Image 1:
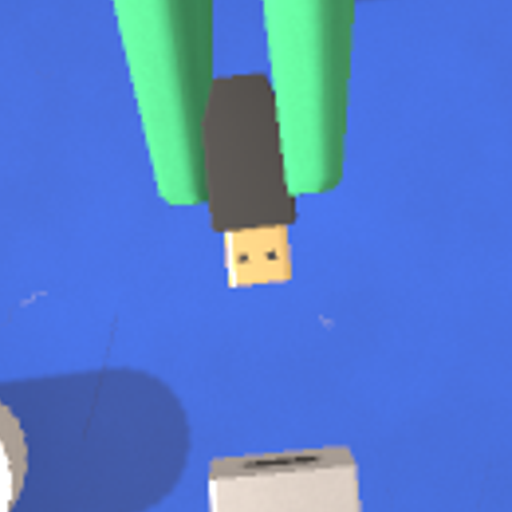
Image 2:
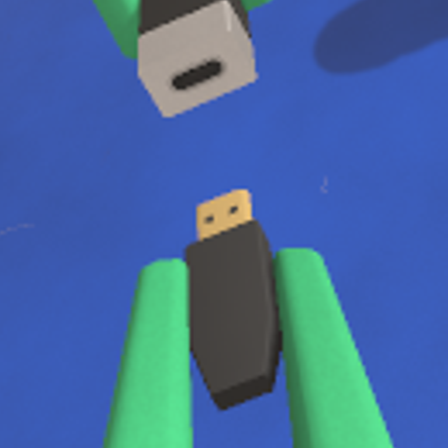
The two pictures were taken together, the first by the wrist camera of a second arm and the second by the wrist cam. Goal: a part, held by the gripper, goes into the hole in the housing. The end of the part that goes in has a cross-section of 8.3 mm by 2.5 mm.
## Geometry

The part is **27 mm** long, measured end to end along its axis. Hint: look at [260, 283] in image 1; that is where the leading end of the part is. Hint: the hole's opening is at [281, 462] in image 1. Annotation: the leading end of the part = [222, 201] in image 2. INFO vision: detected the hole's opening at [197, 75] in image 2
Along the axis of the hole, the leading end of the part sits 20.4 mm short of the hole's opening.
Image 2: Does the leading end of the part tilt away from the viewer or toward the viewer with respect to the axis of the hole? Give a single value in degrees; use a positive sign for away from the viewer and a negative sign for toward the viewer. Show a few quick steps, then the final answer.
If it were straight, the part would be seen about 48° from end-on
It's seen about 48° from end-on
Its back end leans 48 - 48 = 0°
Final answer: 0
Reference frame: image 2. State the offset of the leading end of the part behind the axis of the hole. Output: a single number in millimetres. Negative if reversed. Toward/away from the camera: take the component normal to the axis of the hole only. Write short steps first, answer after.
Image 2: leading end at [222, 201], hole at [197, 75]
Image 1: leading end at [260, 283], hole at [281, 462]
Let g be the gap along the axis, d the offset away from image 2's camera, and s the offset to the right in image 2
s ≈ 2.7 mm
In image 2 it looks 17.2 mm out along the axis: 0.67 g + 0.74 d - 0.01 s = 17.2
In image 1 it looks 21.1 mm out along the axis: 0.98 g + 0.18 d + 0.07 s = 21.1
Solving: g = 20.5 mm, d = 4.8 mm
Final answer: 4.8
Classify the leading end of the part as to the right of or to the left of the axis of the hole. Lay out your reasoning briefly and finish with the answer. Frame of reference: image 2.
Leading end at [222, 201], hole at [197, 75]
Gap along the axis ≈ 20.4 mm
Pushed straight in, it lands at [215, 96]
Its miss has a component of 16.4 px to the right
Scale that way ≈ 5.99 px/mm
Offset = 16.4 / 5.99 = 2.7 mm
Final answer: right
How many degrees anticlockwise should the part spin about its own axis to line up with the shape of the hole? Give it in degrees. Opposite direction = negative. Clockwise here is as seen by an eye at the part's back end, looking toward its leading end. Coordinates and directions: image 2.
3
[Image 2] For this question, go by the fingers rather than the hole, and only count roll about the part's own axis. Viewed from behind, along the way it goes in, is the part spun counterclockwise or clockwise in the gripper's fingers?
counterclockwise
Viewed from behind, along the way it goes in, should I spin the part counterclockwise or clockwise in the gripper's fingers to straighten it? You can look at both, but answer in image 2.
clockwise
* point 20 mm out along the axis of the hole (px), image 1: [267, 288]
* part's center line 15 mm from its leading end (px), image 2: [232, 297]
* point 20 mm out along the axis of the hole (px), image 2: [202, 175]
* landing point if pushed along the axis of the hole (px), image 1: [273, 453]
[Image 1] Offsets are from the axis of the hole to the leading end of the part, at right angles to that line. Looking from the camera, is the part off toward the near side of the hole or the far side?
Far side
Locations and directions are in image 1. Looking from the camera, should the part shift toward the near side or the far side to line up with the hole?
Near side
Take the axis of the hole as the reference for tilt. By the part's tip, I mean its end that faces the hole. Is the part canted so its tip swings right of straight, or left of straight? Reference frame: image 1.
Right
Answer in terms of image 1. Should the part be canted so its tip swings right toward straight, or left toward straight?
Left
